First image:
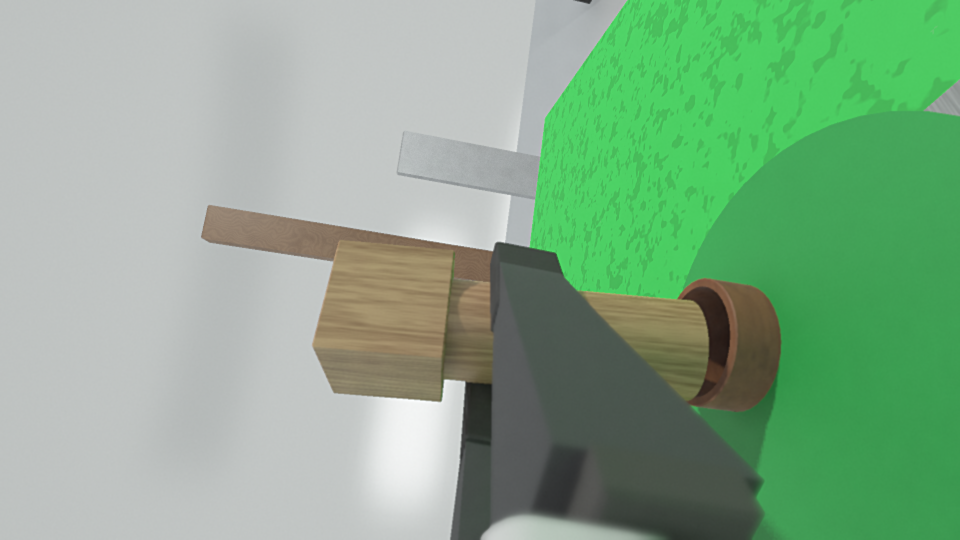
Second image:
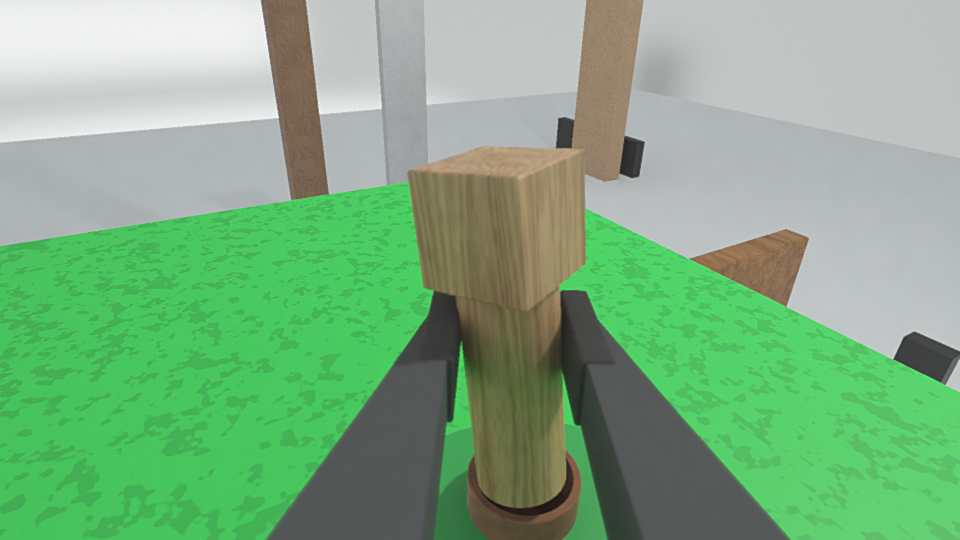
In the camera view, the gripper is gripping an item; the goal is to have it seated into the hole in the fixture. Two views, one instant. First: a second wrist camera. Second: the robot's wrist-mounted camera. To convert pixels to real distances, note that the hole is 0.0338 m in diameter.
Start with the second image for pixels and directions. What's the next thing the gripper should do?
Swing the item's back end 7° right and 5° closer to the camera, pivoting on its tip. Move the item 4.0 mm farther from the camera. Then slide it straight in.
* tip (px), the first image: (686, 349)
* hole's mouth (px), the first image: (695, 341)
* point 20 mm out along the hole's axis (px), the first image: (634, 332)
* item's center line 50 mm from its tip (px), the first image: (519, 335)
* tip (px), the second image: (521, 472)
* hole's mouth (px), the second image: (524, 473)
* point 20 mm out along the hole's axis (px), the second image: (527, 429)
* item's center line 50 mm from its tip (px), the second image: (511, 341)
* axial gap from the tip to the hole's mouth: 4.5 mm
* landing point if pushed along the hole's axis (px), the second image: (520, 482)
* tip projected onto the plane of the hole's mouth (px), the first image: (699, 351)
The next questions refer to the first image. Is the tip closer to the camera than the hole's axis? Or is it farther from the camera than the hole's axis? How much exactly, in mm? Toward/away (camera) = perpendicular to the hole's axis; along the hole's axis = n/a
closer, 2.8 mm
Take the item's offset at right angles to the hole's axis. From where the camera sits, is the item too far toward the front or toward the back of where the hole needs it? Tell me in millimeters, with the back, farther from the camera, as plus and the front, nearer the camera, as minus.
-2.8 mm
